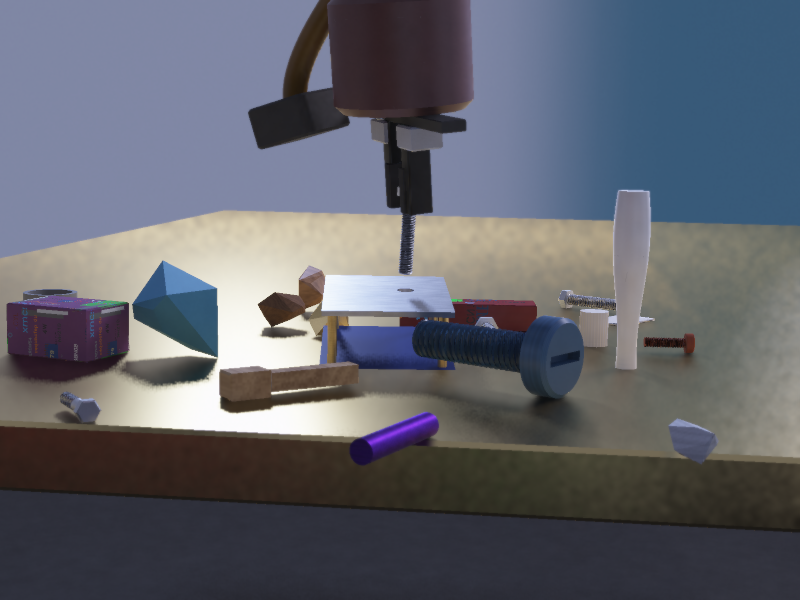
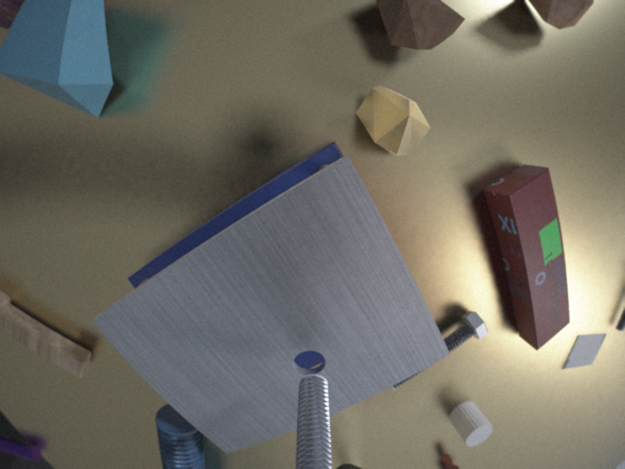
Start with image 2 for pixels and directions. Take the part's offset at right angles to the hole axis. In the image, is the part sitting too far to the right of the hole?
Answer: Yes
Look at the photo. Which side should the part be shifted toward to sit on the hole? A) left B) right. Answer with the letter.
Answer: A
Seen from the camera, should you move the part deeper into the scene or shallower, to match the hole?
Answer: Deeper
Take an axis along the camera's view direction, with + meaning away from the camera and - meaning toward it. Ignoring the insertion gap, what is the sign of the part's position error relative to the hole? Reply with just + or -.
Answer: -
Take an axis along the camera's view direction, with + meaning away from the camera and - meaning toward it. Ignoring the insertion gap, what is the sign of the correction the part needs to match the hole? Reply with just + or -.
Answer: +
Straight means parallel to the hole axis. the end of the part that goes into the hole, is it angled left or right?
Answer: right
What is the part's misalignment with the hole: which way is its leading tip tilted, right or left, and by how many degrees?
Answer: Right, 4 degrees
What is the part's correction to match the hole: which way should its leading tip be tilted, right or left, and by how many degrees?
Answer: Left, 4 degrees
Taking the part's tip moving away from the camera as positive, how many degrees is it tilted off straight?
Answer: -4°
